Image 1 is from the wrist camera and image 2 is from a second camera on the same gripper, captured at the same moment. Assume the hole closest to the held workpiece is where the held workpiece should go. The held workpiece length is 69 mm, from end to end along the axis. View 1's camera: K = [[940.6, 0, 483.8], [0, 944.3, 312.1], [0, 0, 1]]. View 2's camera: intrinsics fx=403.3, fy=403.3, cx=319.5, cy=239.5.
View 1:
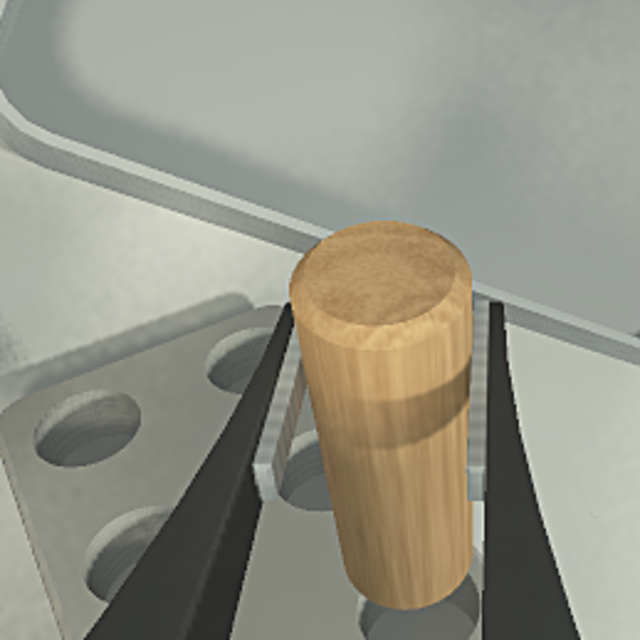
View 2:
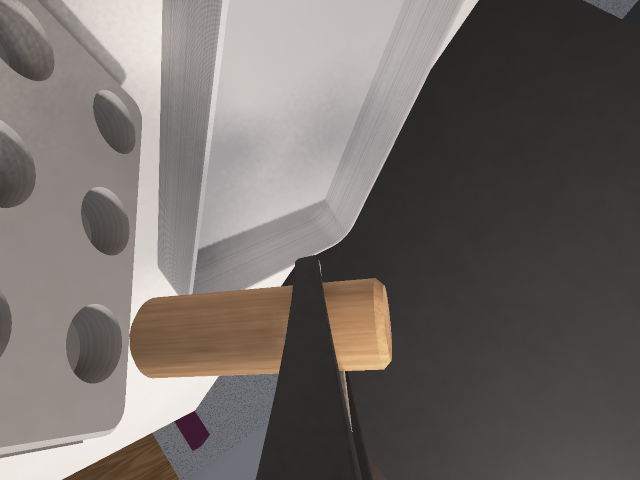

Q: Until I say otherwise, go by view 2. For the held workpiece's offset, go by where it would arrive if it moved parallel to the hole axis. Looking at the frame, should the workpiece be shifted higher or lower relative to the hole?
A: Higher
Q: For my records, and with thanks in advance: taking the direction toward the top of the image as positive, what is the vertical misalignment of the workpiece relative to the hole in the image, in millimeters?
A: -0.7 mm
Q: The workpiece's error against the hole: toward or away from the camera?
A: Toward
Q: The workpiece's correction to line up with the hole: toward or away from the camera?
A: Away
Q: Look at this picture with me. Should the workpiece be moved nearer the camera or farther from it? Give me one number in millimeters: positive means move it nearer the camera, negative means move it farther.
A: -1.7 mm
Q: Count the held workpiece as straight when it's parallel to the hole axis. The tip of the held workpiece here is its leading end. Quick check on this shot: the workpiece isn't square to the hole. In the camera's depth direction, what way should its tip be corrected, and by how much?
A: Toward the camera, 3°
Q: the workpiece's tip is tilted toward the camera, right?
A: no
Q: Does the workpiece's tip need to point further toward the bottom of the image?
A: Yes
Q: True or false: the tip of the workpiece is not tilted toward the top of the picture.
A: False
